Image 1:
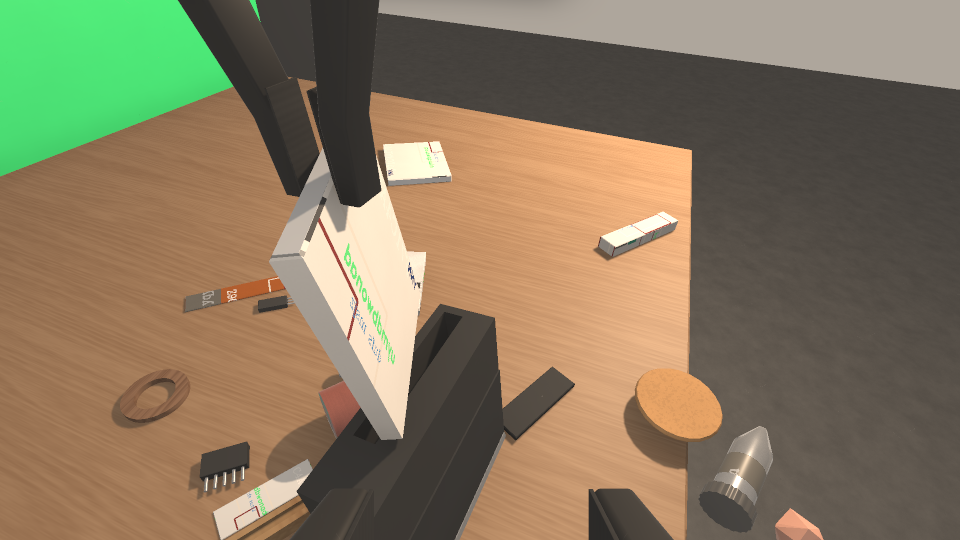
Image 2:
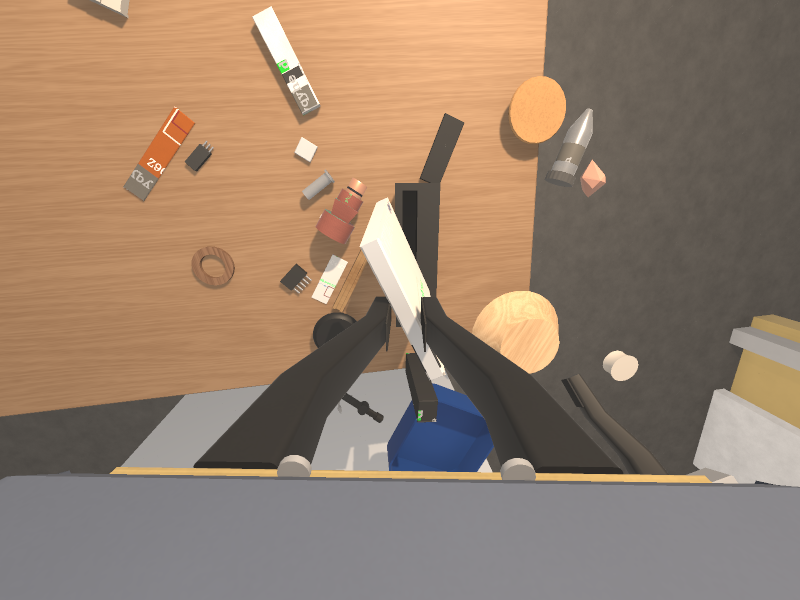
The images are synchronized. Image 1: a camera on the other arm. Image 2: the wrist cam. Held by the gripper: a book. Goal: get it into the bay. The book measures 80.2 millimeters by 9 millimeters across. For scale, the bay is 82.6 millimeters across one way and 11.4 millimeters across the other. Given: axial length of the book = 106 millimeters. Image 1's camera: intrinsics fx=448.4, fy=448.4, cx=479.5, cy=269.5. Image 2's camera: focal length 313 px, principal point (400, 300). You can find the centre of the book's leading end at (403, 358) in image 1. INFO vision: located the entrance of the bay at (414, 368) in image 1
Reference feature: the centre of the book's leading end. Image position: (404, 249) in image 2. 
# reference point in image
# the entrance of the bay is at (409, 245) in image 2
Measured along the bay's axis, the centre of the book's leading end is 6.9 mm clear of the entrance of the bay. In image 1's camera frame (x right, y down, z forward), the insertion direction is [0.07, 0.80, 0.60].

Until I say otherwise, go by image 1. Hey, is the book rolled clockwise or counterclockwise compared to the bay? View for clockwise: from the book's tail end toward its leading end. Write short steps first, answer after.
Across its leading end, its midline runs from (396, 359) to (411, 358)
Matched to the bay, that would run from (397, 356) to (410, 360)
So it's rolled about 24° counterclockwise
Answer: counterclockwise
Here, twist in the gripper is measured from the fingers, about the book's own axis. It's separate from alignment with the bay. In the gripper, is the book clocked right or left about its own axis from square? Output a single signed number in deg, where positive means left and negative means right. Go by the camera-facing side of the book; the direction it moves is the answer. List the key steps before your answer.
Across its leading end, its midline runs from (396, 359) to (411, 358)
Square in the fingers, that would run from (397, 356) to (410, 360)
So it's rolled about 24° right
Answer: -24
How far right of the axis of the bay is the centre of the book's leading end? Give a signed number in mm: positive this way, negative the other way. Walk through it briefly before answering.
Leading end at (403, 358), bay at (414, 368)
Gap along the axis ≈ 6.9 mm
Pushed straight in, it lands at (406, 368)
Its miss has a component of 8.0 px left
Scale that way ≈ 2.1 px/mm
Offset = 8.0 / 2.1 = 3.8 mm
Answer: -3.8
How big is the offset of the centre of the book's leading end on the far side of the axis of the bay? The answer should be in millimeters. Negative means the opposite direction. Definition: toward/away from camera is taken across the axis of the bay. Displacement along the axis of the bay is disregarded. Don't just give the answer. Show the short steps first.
Leading end at (403, 358), bay at (414, 368)
Gap along the axis ≈ 6.9 mm
Pushed straight in, it lands at (406, 368)
Its miss has a component of 2.5 px farther from the camera
Scale that way ≈ 1.53 px/mm
Offset = 2.5 / 1.53 = 1.6 mm
Answer: 1.6
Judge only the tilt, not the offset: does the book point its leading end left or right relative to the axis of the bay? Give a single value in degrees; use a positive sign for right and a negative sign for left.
5
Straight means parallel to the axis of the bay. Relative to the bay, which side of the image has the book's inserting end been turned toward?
Right
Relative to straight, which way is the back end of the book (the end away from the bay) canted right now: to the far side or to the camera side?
Camera side
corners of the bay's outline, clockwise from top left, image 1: (444, 311), (462, 316), (375, 444), (353, 435)
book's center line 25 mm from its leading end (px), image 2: (405, 260)
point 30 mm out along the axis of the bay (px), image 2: (409, 252)
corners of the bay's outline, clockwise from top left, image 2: (402, 190), (417, 190), (416, 295), (402, 295)
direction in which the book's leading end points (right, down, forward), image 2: [0.00, -0.45, 0.89]
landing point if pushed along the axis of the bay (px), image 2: (404, 247)
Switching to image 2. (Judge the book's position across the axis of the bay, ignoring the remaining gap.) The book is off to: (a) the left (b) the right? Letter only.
a
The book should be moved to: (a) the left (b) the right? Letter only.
b
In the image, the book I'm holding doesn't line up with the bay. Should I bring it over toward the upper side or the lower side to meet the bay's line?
upper
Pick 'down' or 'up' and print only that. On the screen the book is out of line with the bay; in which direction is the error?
down
